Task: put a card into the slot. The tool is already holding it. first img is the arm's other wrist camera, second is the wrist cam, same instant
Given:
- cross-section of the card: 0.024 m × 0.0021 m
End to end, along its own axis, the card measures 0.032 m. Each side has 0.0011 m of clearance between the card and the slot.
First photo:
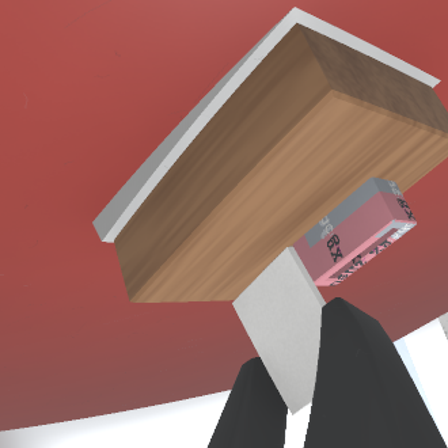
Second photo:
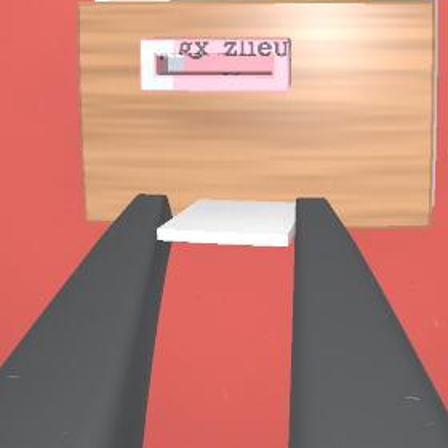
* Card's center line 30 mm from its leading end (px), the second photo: (223, 235)
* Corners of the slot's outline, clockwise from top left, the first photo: (326, 280), (392, 229), (401, 230), (336, 279)
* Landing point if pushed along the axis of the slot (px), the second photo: (252, 204)
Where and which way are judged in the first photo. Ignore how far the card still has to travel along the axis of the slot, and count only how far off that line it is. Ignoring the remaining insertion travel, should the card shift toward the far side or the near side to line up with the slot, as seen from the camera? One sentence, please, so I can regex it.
It should shift toward the far side.
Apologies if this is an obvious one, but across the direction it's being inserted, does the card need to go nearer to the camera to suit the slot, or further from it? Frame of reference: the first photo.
further
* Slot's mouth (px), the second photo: (212, 65)
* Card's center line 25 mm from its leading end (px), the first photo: (311, 366)
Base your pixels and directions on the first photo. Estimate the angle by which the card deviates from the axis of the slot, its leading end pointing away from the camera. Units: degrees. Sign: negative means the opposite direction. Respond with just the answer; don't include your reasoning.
-1
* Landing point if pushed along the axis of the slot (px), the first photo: (259, 271)
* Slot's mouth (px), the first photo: (362, 256)
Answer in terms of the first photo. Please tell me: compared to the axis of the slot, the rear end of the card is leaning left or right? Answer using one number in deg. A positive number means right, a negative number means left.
6
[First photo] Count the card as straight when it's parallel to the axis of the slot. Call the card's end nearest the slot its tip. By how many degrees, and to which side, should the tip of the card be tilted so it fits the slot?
6° to the right
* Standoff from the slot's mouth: 1 mm
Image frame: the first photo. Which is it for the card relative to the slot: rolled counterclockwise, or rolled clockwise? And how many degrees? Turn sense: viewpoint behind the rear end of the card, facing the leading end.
0 deg
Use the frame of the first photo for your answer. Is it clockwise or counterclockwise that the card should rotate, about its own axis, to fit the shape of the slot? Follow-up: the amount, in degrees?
0 deg
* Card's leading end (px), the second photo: (251, 205)
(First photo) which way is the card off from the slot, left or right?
left
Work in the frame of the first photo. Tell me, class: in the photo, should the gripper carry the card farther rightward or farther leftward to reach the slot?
It should carry it farther rightward.
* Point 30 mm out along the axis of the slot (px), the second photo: (186, 76)
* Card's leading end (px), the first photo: (260, 275)
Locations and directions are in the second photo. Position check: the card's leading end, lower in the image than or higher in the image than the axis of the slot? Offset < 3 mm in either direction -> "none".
Lower
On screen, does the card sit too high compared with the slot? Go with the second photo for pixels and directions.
No
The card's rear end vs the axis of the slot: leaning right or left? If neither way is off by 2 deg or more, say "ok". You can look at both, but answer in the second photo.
Left
